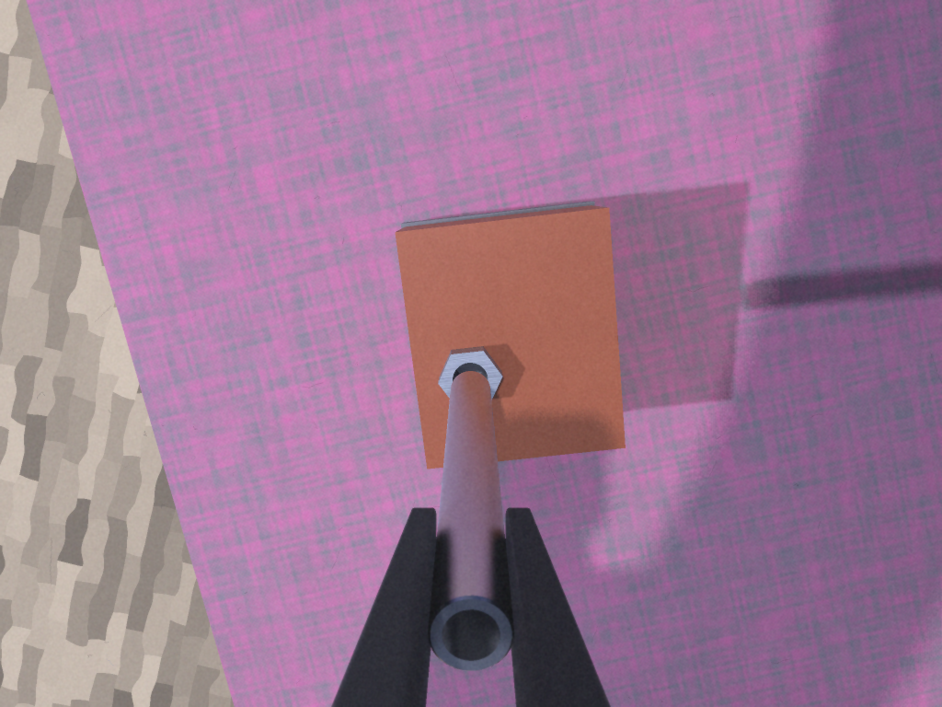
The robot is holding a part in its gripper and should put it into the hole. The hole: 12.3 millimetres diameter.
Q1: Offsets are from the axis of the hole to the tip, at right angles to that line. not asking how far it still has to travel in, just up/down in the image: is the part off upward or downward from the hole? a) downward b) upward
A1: b
